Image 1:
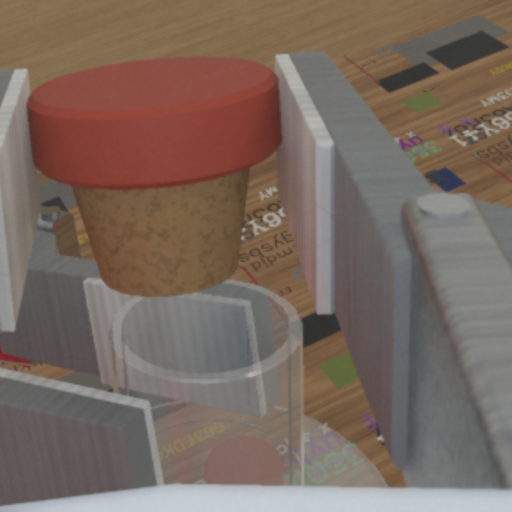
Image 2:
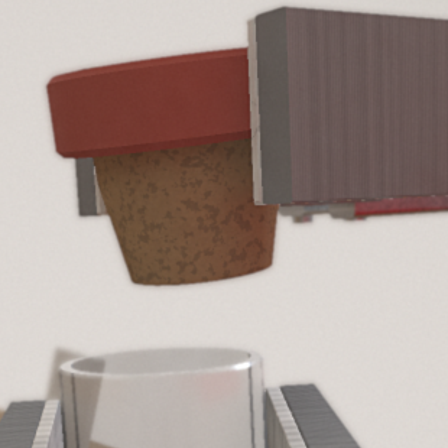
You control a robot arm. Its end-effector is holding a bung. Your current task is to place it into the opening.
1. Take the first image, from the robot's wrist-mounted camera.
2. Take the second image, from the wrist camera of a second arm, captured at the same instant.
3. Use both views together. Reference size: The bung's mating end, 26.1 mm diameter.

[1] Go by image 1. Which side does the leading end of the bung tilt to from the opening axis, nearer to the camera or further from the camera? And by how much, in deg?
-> nearer, 6 deg
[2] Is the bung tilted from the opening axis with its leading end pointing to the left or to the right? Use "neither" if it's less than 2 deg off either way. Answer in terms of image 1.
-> right
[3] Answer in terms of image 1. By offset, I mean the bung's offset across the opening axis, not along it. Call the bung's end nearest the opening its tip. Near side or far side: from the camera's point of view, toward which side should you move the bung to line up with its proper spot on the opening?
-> Far side
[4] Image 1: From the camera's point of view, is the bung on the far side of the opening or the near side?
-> The near side
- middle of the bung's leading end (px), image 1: (169, 268)
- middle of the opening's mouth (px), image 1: (205, 324)
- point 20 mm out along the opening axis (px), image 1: (200, 208)
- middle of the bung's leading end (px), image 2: (201, 272)
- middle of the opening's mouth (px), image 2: (160, 359)
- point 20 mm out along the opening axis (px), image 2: (152, 222)
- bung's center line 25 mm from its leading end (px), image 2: (180, 91)
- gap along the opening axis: 13 mm
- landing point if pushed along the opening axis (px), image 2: (205, 358)
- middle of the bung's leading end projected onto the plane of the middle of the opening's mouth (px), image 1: (173, 341)
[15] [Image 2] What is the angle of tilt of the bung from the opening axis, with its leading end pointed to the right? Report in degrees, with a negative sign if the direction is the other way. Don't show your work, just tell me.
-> 4
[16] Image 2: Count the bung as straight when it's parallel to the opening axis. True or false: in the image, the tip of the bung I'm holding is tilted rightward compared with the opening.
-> True
